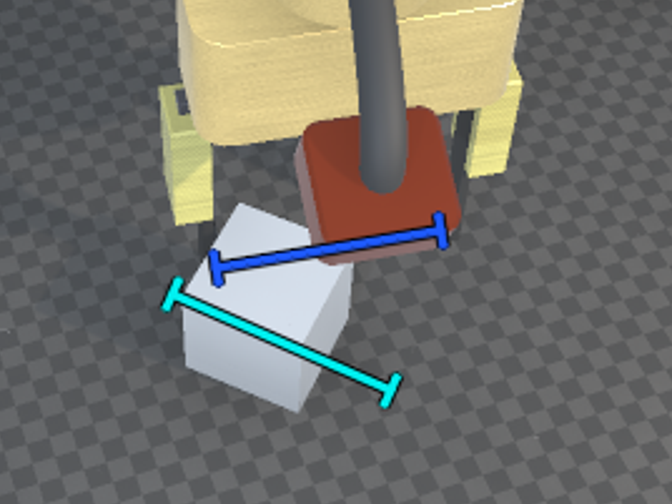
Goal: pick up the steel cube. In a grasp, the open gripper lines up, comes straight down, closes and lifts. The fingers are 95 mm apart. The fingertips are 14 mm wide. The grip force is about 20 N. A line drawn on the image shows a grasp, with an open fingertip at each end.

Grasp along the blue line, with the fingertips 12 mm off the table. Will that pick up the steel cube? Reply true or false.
false
